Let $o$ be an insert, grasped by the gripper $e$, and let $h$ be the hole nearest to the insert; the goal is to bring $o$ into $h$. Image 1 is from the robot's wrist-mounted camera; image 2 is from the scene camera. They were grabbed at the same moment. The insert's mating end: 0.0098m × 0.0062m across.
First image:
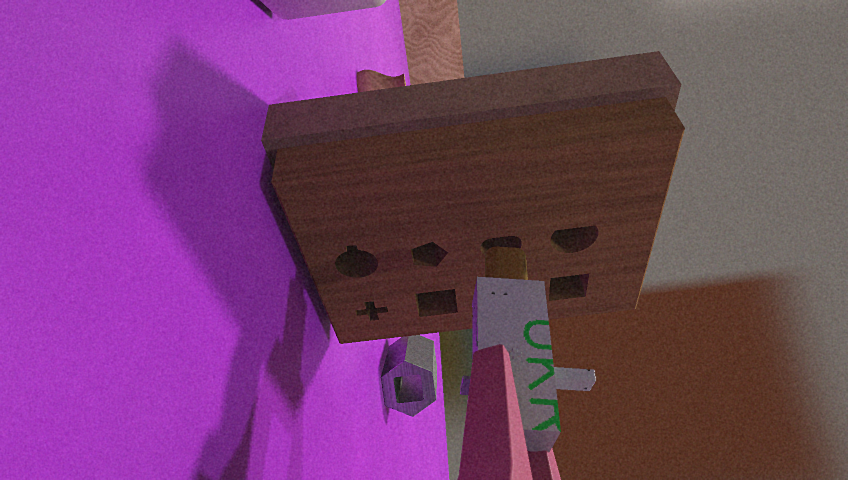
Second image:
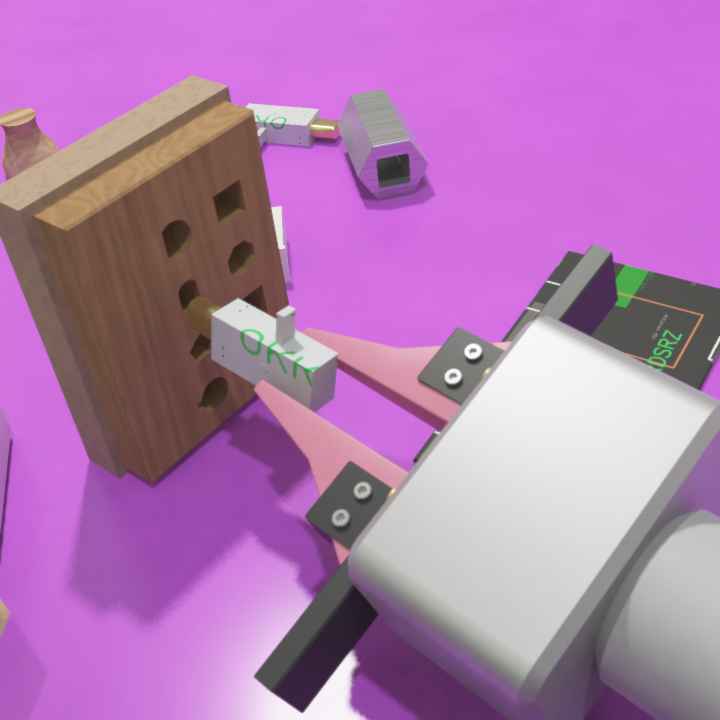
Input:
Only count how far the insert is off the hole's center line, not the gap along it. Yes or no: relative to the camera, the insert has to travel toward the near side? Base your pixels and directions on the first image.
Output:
No
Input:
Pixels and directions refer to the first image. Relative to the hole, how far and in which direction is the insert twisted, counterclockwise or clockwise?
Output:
It's twisted 9° clockwise.
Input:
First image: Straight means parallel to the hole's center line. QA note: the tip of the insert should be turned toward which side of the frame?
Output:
Left
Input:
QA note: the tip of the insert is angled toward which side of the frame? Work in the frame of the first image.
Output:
Right
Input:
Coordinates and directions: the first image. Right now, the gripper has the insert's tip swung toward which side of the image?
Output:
Right
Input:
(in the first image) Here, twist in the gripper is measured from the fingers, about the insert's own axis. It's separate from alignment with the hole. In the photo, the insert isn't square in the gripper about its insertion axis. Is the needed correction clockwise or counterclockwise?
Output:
Counterclockwise
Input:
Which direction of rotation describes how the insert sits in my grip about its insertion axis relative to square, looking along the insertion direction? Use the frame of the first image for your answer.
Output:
Clockwise
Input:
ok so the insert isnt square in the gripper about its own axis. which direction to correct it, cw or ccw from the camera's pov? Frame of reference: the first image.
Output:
ccw
